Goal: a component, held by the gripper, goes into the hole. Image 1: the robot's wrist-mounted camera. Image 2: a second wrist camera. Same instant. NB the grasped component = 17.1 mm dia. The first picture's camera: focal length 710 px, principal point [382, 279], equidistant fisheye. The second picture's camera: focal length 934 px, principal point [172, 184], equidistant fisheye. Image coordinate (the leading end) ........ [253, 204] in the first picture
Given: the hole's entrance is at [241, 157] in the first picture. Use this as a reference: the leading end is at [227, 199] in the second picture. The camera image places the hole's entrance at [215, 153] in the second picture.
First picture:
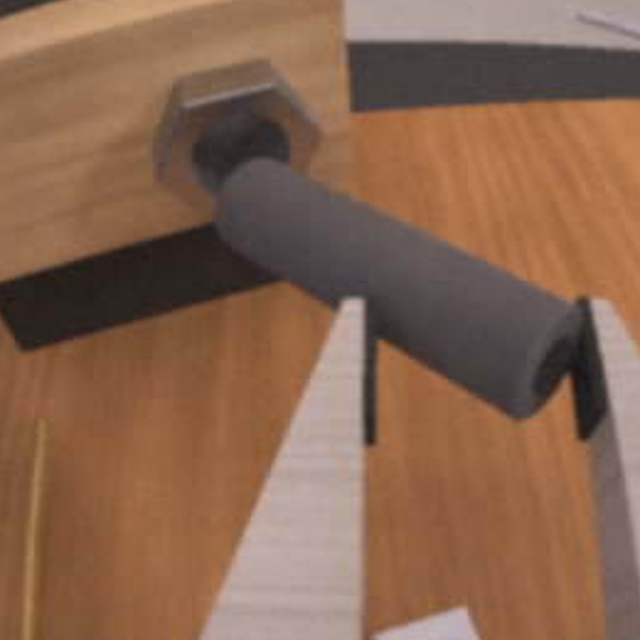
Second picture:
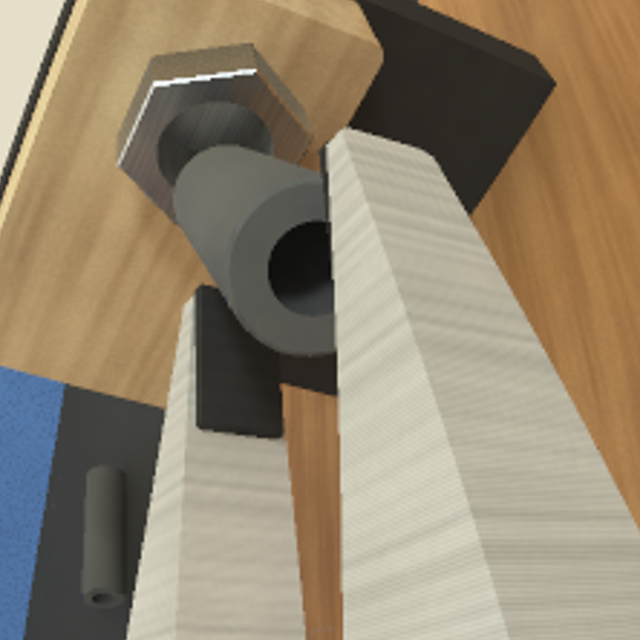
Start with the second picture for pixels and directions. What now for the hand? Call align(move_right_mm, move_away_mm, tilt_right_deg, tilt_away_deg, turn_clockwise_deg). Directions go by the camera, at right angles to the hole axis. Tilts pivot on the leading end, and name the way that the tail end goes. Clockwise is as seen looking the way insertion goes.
align(-0.9, -0.8, -7, 29, 0)
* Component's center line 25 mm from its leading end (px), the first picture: [352, 258]
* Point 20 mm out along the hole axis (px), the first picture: [263, 226]
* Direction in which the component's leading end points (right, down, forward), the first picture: [-0.73, -0.40, 0.56]
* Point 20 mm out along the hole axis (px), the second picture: [225, 224]
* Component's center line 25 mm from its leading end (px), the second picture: [252, 219]
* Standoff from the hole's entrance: 12.5 mm
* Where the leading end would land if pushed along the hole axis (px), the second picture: [221, 156]
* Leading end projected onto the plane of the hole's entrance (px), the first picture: [240, 162]
